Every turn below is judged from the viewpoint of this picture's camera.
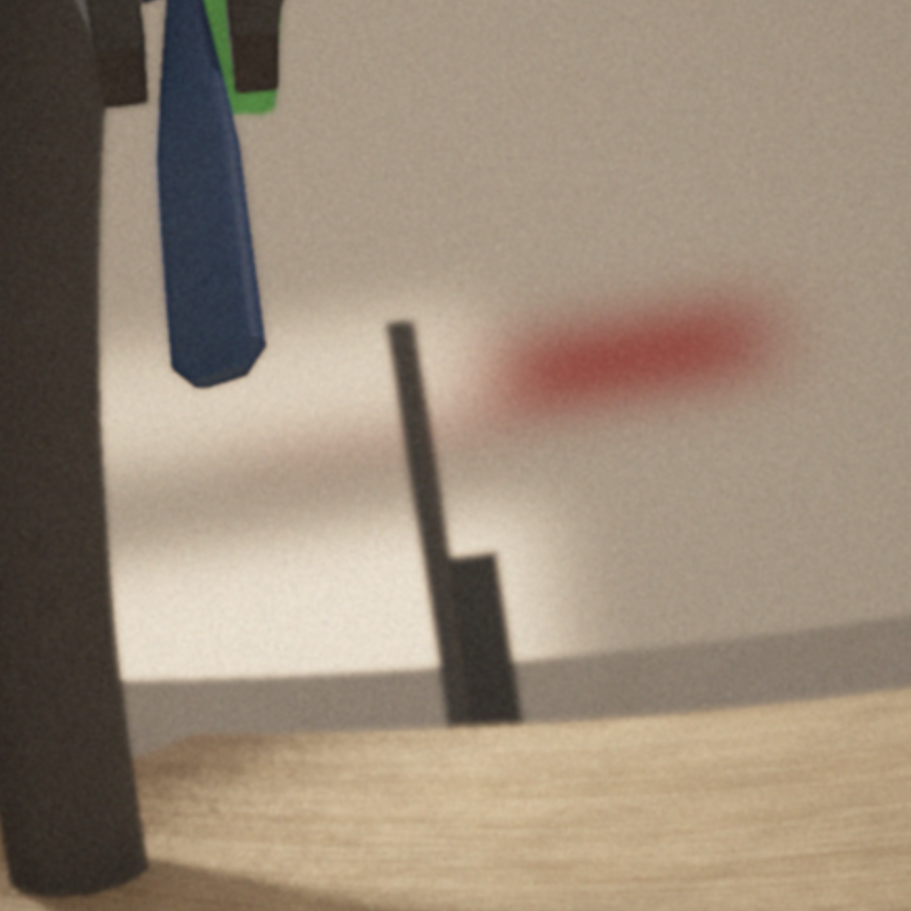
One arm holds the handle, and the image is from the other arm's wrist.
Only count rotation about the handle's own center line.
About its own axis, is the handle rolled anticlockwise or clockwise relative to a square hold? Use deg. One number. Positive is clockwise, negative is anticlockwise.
-22
